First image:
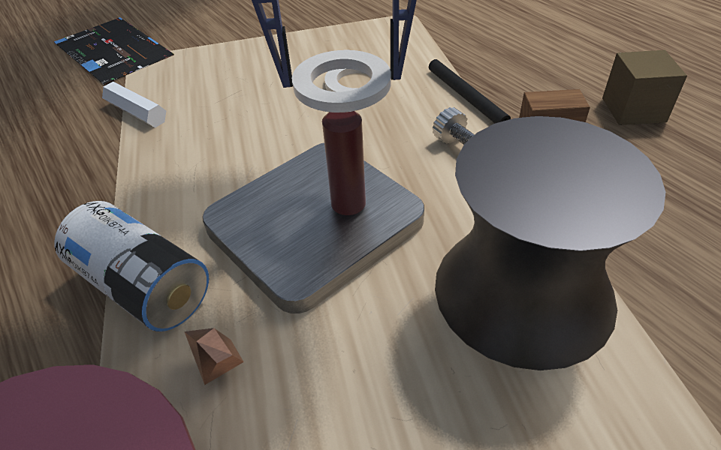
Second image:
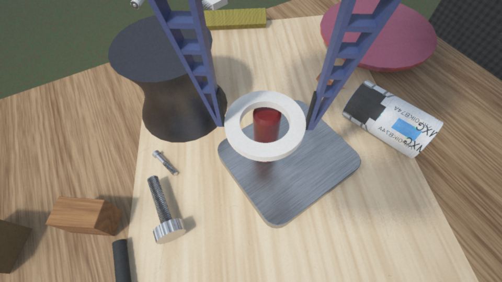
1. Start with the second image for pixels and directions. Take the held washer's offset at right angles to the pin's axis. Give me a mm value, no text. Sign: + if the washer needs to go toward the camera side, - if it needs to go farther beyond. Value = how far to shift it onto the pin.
-14.3
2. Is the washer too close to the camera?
Yes.
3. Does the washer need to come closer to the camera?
No.
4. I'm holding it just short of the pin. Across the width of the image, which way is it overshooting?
To the left.
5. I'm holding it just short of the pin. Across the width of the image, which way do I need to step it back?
To the right.
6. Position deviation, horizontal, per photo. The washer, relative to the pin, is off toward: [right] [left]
Left
